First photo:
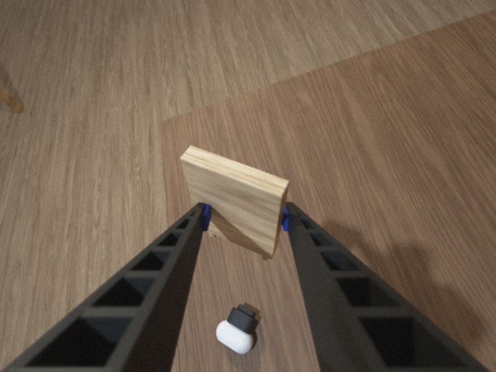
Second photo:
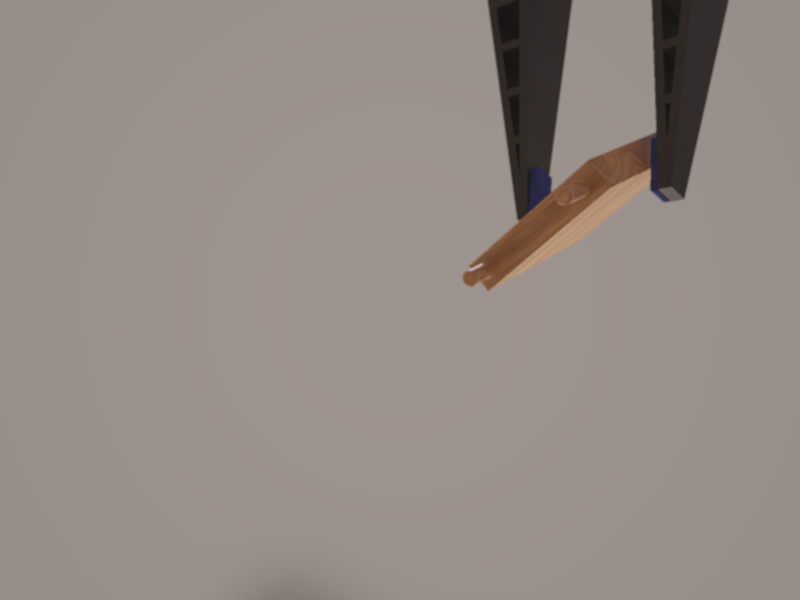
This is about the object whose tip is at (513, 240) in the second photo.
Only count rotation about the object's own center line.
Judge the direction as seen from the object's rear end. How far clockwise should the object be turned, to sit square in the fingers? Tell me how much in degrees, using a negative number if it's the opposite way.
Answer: -26

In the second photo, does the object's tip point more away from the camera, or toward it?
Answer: toward
